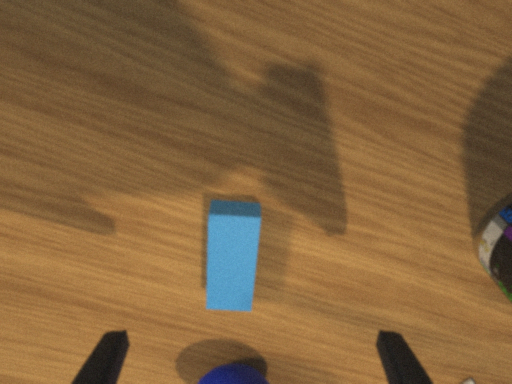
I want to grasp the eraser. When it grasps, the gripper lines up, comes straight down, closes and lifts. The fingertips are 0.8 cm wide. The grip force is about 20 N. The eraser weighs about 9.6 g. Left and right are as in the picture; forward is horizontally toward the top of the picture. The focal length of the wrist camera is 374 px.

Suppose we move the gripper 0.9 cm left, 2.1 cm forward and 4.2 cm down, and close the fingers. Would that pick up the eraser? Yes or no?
Yes

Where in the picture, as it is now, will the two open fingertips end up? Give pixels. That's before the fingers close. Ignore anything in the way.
(128, 219) and (335, 219)

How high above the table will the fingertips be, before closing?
0.4 cm

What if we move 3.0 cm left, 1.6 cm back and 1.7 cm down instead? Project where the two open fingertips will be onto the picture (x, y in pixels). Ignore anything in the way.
(74, 330) and (286, 331)

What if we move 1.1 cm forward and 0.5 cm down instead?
(127, 304) and (378, 304)

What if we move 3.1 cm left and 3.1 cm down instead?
(76, 275) and (282, 276)
